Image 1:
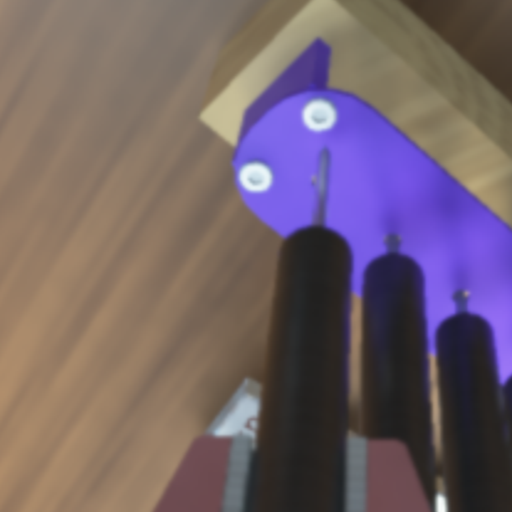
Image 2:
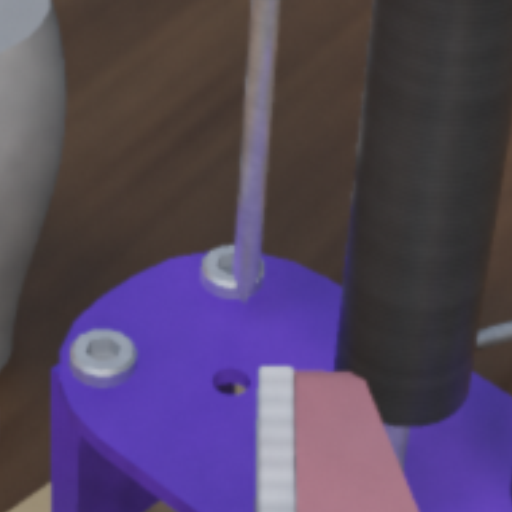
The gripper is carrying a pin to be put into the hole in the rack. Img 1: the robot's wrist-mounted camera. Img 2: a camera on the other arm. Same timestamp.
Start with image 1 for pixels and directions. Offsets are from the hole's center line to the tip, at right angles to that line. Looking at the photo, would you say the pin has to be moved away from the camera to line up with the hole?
Yes
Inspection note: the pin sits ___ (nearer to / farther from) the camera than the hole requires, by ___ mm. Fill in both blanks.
Nearer to, 7.0 mm
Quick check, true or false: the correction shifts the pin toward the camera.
False
